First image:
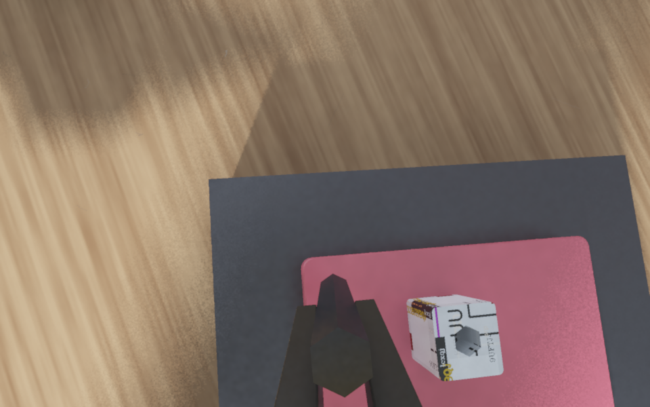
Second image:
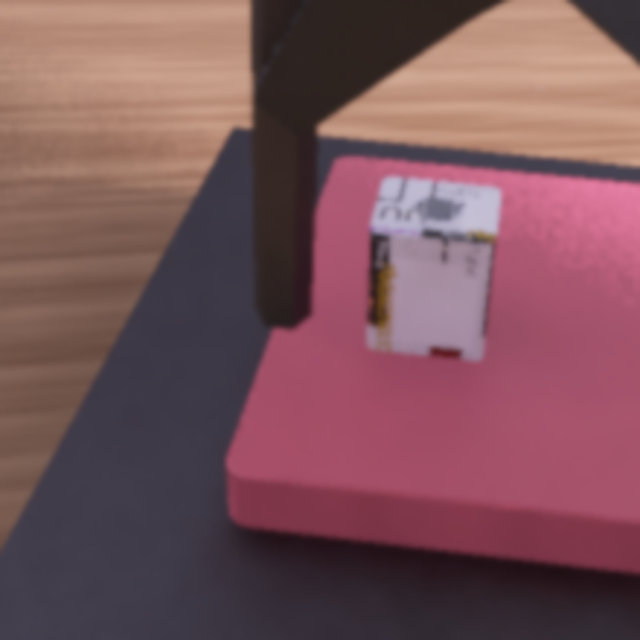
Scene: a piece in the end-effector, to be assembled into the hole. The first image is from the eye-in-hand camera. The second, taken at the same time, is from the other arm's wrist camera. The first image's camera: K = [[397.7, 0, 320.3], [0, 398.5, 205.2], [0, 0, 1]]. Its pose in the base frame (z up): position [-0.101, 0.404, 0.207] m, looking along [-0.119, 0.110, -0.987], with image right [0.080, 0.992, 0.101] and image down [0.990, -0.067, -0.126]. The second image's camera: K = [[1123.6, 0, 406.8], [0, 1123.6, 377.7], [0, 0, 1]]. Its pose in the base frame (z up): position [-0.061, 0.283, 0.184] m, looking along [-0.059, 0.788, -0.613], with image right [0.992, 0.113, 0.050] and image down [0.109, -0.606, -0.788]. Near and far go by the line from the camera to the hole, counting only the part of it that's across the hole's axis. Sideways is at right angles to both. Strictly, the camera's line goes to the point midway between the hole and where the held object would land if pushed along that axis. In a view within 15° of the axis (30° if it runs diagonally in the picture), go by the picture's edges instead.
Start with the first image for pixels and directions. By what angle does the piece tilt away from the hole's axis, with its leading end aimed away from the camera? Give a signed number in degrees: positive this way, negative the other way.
5
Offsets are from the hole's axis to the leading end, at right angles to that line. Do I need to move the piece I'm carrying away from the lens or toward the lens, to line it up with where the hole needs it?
I need to move it away from the lens.
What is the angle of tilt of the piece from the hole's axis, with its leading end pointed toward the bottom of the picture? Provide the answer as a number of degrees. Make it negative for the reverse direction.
-6
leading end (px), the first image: [334, 288]
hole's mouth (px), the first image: [467, 340]
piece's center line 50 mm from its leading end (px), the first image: [338, 329]
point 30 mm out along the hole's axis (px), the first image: [527, 367]
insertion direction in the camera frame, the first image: [-0.10, 0.13, 0.99]
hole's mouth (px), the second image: [437, 209]
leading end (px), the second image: [283, 311]
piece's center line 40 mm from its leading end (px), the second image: [285, 73]
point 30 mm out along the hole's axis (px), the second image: [449, 46]
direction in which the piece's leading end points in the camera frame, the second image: [-0.08, 0.70, 0.71]
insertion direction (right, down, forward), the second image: [-0.05, 0.79, 0.61]
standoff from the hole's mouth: 3 mm
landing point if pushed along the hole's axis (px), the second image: [283, 325]
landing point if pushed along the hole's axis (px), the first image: [332, 287]
